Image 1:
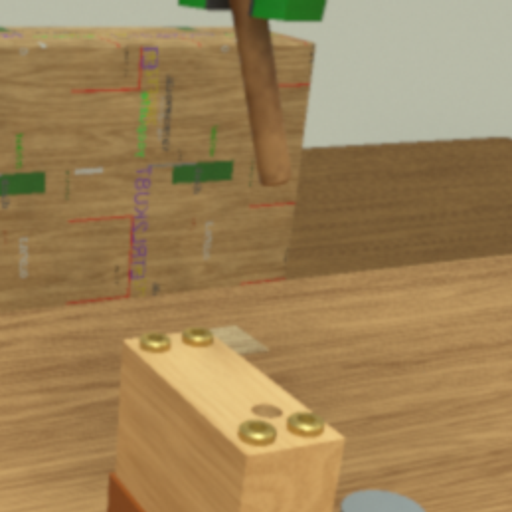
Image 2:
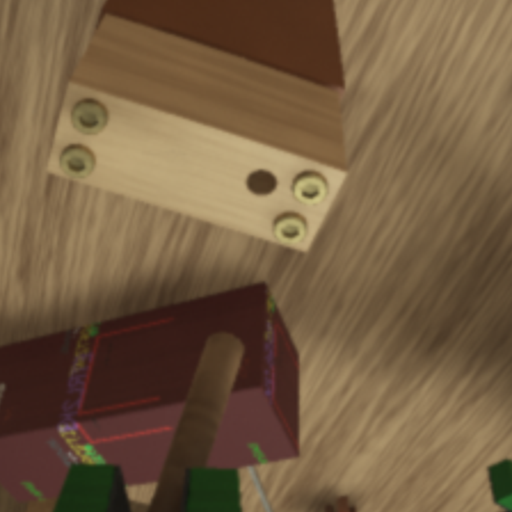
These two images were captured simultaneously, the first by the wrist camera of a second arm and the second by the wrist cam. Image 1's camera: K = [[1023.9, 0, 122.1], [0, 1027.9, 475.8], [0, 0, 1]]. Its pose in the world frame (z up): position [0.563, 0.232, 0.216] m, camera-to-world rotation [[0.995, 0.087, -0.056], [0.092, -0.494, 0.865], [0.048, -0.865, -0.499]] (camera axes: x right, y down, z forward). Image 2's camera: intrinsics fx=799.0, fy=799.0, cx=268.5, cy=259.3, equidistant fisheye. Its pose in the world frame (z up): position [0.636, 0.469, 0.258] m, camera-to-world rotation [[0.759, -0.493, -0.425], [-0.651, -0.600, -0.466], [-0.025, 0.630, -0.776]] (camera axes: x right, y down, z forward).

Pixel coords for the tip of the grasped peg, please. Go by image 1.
(276, 182)
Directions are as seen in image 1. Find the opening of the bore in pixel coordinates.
(266, 411)
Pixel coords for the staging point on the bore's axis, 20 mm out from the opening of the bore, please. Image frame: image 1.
(280, 311)
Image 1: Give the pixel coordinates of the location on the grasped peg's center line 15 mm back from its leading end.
(261, 92)
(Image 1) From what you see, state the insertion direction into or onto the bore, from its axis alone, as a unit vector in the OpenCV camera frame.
[-0.05, 0.87, 0.50]
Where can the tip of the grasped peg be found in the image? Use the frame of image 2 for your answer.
(226, 341)
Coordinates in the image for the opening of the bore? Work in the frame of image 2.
(261, 182)
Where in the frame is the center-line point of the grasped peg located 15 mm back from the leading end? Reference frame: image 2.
(198, 426)
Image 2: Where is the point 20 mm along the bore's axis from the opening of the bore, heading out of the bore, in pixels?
(257, 247)
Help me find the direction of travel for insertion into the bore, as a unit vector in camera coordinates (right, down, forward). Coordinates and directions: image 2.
[0.02, -0.63, 0.78]
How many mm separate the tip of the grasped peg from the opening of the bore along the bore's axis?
42.1 mm
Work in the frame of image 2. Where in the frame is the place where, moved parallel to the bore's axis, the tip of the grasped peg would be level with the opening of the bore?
(241, 185)
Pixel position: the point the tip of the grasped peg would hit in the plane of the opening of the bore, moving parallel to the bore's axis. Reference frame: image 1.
(249, 404)
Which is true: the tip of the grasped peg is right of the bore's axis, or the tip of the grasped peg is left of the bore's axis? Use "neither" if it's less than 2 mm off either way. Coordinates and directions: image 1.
left
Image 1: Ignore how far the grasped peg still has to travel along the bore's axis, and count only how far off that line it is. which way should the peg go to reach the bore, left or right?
right
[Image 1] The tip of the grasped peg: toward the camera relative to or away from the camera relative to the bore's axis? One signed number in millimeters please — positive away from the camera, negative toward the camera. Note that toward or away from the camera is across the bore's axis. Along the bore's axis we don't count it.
1.8
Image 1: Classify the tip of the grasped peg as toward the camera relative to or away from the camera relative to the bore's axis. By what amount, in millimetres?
1.8 mm away
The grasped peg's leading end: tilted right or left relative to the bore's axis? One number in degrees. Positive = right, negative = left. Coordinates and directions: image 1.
16
